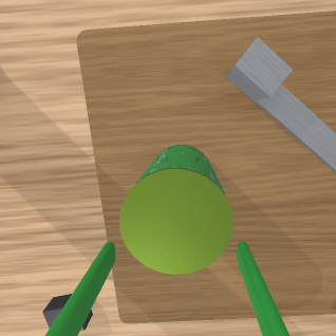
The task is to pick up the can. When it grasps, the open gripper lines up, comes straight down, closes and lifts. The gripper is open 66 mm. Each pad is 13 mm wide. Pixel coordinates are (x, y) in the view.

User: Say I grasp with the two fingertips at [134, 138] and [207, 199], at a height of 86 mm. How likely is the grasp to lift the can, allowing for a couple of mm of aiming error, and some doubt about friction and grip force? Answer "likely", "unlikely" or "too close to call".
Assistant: unlikely
